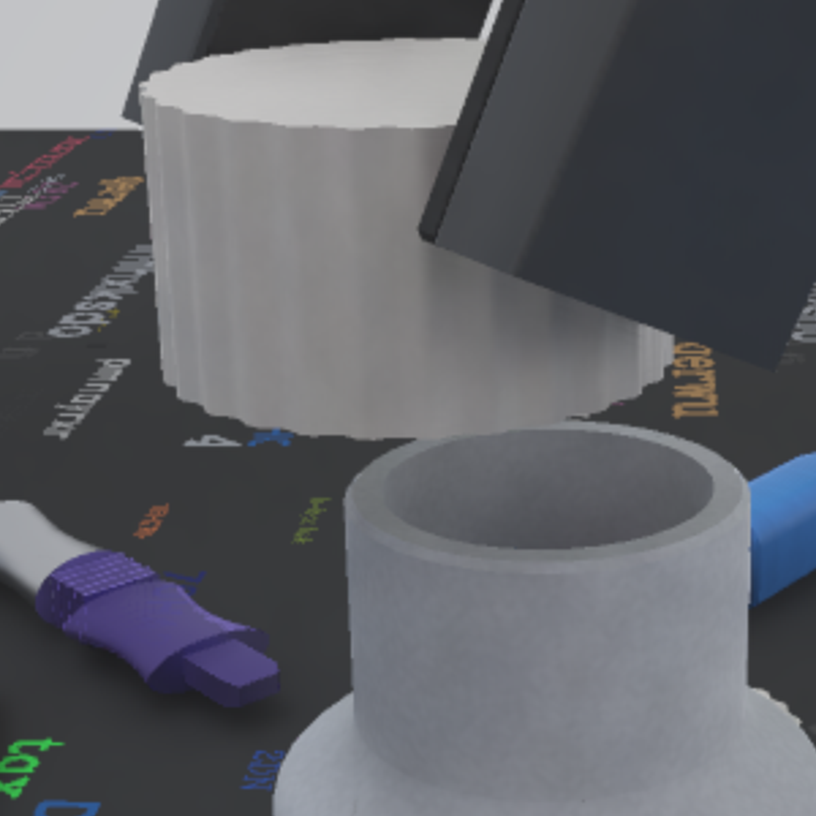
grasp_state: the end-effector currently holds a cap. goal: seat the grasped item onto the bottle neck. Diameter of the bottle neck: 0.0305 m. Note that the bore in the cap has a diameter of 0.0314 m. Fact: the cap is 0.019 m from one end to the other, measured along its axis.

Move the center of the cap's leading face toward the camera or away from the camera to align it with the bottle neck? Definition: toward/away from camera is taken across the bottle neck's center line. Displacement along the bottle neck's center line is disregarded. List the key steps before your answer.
Bottom at (420, 354), bottle neck at (548, 484)
Gap along the axis ≈ 12.0 mm
Pushed straight on, it lands at (425, 513)
Its miss has a component of 25.2 px toward the camera
Scale that way ≈ 4.96 px/mm
Offset = 25.2 / 4.96 = 5.1 mm
Answer: away
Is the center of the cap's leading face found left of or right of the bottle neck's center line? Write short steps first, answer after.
Bottom at (420, 354), bottle neck at (548, 484)
Gap along the axis ≈ 12.0 mm
Pushed straight on, it lands at (425, 513)
Its miss has a component of 123.1 px left
Scale that way ≈ 13.58 px/mm
Offset = 123.1 / 13.58 = 9.1 mm
Answer: left
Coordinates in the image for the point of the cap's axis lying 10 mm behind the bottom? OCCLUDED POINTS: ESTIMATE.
(415, 215)
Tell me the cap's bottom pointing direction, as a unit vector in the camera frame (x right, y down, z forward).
[0.00, 0.94, 0.34]
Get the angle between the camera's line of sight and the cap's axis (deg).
73
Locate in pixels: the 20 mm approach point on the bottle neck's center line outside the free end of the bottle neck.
(544, 224)
